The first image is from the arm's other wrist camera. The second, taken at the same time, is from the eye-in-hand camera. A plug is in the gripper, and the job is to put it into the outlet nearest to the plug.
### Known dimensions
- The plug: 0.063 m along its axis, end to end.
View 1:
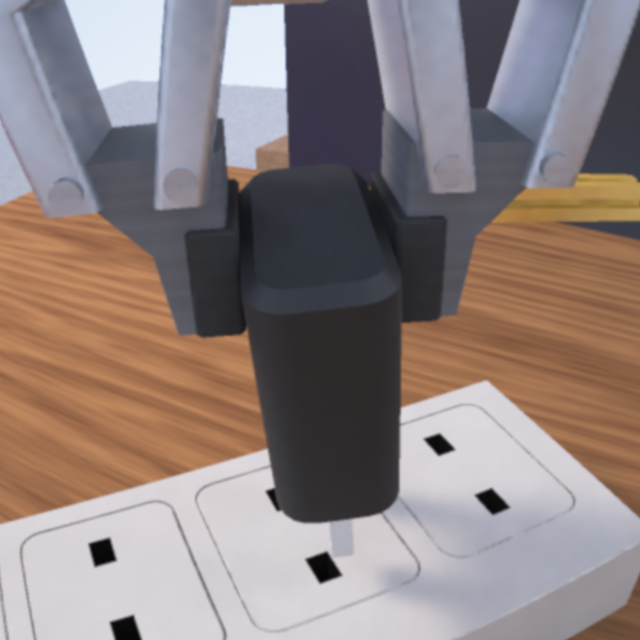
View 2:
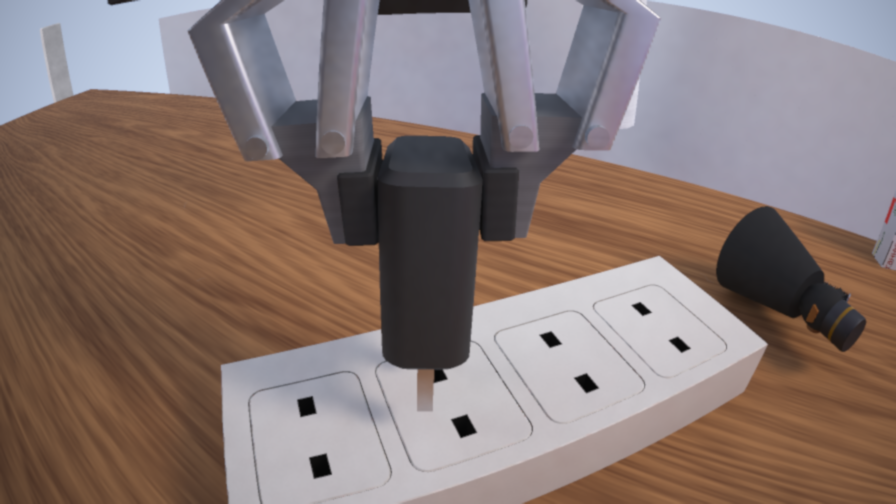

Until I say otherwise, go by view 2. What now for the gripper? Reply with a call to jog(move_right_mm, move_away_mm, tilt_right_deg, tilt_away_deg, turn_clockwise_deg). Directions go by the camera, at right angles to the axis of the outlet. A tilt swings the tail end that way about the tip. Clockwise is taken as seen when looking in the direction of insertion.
jog(6.9, -0.4, -3, -7, -18)
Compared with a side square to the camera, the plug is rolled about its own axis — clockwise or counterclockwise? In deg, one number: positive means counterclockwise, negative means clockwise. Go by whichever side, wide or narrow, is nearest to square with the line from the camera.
1
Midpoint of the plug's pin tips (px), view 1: x=334, y=500
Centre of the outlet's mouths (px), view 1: x=301, y=530
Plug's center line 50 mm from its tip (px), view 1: x=316, y=293
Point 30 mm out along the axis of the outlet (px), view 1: x=294, y=418
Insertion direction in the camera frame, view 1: [0.01, 0.85, 0.53]
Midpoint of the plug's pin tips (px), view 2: x=424, y=377
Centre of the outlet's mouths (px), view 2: x=449, y=398
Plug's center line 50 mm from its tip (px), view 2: x=428, y=207
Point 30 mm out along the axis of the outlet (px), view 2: x=448, y=320
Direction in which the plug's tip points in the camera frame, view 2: [-0.04, 0.91, 0.42]
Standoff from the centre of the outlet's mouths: 9 mm
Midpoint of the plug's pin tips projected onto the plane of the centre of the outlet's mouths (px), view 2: x=425, y=398
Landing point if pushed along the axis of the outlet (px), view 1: x=334, y=529
